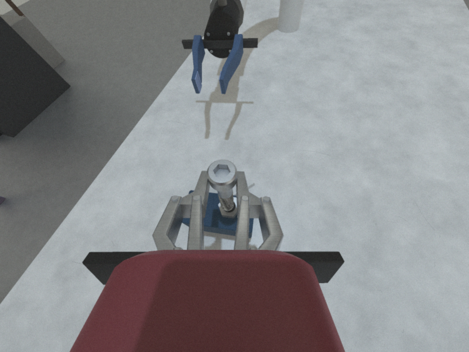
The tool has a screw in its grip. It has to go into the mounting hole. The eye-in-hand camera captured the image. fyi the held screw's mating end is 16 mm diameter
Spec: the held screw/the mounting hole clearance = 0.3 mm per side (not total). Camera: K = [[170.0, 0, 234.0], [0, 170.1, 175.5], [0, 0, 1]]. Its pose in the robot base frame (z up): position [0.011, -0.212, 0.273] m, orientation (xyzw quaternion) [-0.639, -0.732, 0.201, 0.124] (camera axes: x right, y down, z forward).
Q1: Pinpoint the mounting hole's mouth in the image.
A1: [229, 206]

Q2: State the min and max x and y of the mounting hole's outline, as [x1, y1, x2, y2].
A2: [222, 199, 235, 212]

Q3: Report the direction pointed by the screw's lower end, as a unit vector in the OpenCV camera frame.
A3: [0.02, 0.49, 0.87]

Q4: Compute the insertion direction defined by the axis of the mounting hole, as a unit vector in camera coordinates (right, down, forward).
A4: [0.07, 0.45, 0.89]

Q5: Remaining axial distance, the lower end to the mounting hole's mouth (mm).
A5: Can't tell exactly from this far: about 0 to 21 mm. A closer look would help.

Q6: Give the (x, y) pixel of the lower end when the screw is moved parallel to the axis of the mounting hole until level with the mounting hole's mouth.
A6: [228, 207]

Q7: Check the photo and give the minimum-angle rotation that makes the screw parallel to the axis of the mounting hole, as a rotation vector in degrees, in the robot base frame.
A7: [3, 3, 0]

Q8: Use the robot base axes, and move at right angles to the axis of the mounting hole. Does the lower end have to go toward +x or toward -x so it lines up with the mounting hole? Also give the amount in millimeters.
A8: 2 mm -x

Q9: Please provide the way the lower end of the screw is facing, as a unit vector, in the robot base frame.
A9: [0.05, -0.05, -1.00]

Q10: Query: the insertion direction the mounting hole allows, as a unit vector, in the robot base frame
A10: [0.00, 0.00, -1.00]

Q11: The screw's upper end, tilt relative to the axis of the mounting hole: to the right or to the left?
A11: Right

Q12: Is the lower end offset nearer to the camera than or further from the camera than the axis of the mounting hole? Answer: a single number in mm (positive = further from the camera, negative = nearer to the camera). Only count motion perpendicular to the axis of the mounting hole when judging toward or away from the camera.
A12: -1
